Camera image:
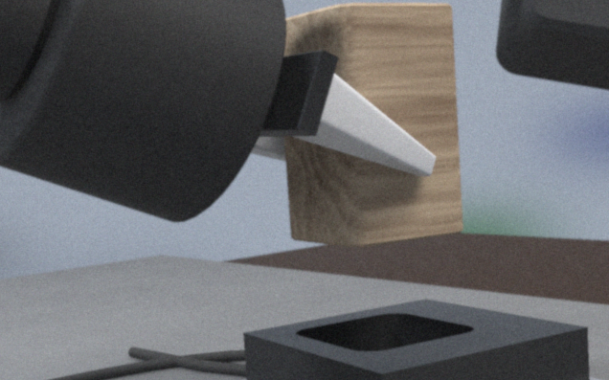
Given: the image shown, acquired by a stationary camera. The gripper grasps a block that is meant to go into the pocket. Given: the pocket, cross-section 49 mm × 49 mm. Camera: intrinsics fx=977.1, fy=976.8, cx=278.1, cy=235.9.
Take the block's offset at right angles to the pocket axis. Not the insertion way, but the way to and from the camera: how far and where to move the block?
8.2 mm farther from the camera
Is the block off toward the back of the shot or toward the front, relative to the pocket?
Toward the front
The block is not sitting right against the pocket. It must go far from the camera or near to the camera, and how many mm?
Far from the camera, by 8.2 mm.
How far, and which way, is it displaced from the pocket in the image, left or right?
0.8 mm left
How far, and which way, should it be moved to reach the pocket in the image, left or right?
0.8 mm right
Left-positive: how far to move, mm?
-0.8 mm
